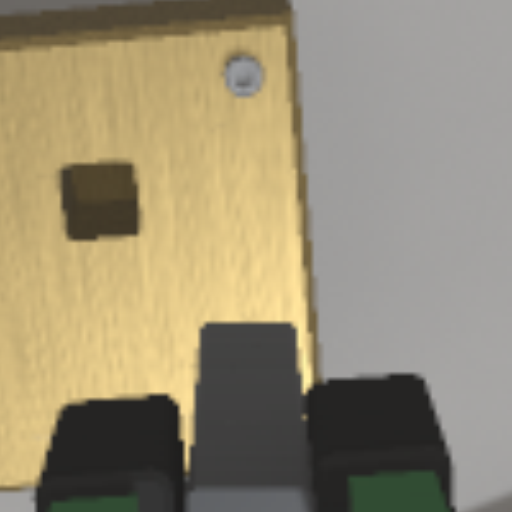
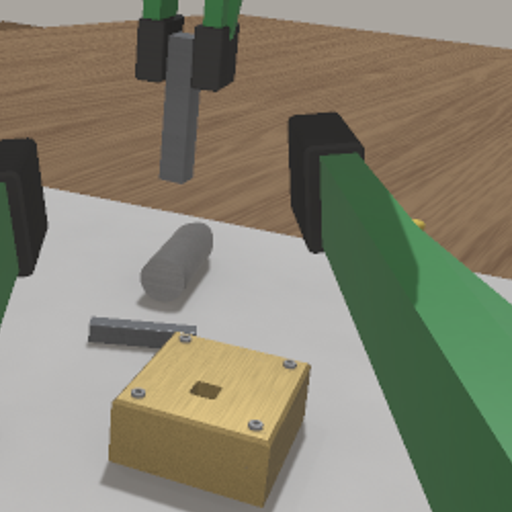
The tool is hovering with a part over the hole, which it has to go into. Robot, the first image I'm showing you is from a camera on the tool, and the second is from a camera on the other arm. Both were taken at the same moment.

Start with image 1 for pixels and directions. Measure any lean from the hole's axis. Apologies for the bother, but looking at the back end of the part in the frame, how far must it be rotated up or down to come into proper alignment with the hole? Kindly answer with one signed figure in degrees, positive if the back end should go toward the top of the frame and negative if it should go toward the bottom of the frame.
-3°
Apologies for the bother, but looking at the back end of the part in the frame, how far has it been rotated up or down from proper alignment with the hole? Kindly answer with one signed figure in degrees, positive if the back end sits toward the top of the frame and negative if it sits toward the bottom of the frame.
+3°
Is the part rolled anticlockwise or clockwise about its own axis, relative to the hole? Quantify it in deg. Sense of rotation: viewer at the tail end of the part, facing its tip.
clockwise, 5°
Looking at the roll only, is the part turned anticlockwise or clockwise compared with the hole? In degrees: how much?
clockwise, 5°
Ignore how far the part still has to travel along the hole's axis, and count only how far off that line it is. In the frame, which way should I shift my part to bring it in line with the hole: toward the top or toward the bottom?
bottom
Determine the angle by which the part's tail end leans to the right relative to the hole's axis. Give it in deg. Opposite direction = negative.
-1
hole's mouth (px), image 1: [100, 201]
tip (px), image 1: [248, 369]
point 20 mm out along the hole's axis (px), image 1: [90, 250]
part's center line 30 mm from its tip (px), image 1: [249, 502]
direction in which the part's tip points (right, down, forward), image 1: [0.00, -0.34, 0.94]
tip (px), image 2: [176, 178]
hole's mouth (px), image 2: [205, 390]
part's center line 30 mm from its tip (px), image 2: [184, 66]
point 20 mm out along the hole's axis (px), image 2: [211, 325]
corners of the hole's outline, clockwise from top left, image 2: [197, 380], [223, 387], [214, 400], [187, 393]
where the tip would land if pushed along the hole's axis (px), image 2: [161, 378]
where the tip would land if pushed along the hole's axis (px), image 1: [233, 190]
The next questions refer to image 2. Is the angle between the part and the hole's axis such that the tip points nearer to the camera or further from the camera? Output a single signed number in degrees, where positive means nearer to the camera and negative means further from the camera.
-3
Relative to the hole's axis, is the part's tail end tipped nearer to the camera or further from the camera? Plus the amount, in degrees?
nearer, 3°
